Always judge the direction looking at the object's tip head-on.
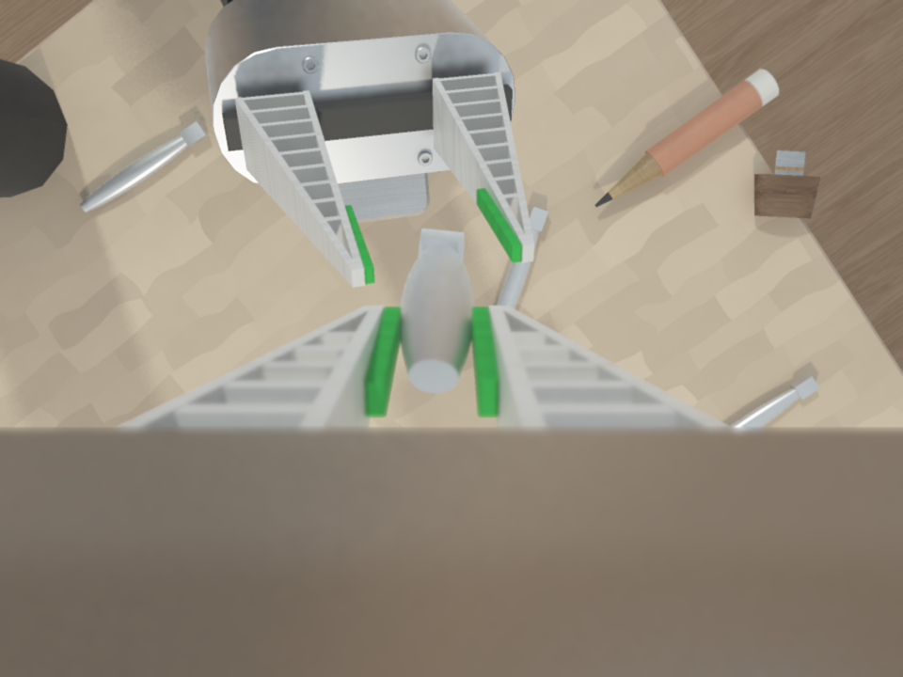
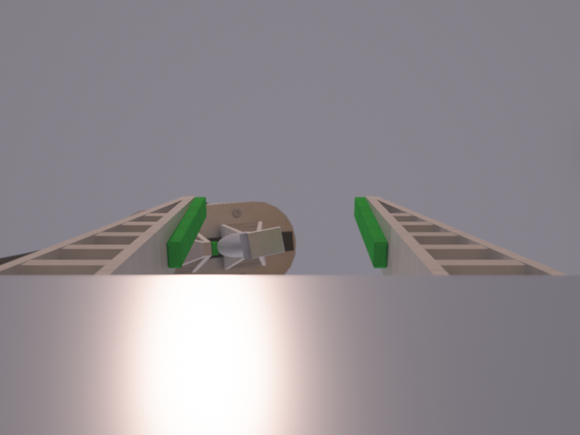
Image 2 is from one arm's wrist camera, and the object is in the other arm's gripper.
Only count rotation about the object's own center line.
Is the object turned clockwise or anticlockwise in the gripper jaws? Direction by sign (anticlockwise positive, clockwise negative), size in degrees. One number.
6
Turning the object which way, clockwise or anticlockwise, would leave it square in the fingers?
Clockwise
